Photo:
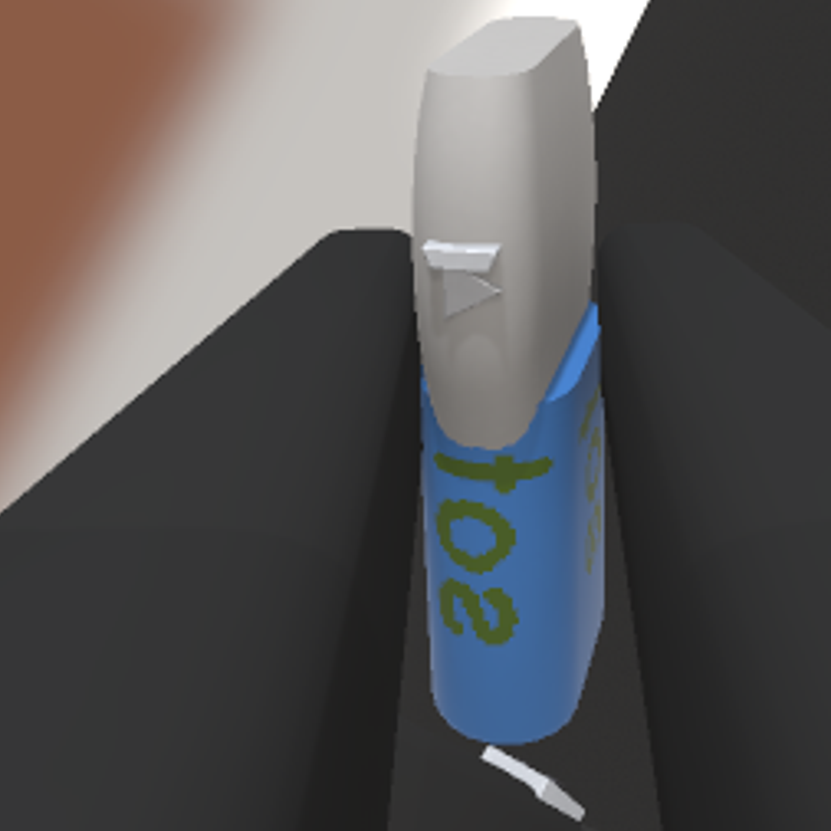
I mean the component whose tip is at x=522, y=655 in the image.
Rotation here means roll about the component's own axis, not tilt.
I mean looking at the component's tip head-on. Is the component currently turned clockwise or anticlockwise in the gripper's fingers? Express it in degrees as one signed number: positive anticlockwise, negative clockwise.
14.2
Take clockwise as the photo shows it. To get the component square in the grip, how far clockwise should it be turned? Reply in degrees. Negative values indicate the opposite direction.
-14.2
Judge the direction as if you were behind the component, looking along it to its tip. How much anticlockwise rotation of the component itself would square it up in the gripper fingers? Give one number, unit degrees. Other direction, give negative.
14.2
